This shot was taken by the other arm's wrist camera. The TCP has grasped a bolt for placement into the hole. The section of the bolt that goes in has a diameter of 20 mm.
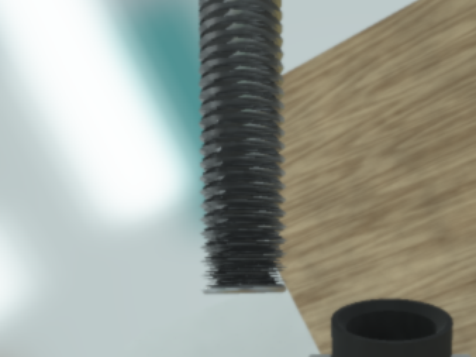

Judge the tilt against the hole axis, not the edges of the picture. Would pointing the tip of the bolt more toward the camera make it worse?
Yes
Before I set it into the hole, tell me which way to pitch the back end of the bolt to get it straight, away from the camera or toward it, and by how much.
Toward the camera by 19°
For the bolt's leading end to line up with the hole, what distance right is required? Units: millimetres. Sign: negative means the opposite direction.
33.3
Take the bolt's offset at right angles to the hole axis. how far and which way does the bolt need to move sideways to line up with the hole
33.3 mm right
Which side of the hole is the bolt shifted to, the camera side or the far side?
The far side, 6.7 mm.
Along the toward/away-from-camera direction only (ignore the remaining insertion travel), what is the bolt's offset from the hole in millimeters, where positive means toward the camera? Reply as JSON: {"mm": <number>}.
{"mm": -6.7}
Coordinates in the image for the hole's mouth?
(391, 318)
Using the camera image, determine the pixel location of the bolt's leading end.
(245, 293)
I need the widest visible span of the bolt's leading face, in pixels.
80 px
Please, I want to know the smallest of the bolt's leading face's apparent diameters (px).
1 px
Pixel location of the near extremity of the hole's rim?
(398, 336)
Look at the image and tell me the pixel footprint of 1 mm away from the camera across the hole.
1.7
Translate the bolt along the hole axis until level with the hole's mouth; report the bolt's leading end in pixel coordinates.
(246, 312)
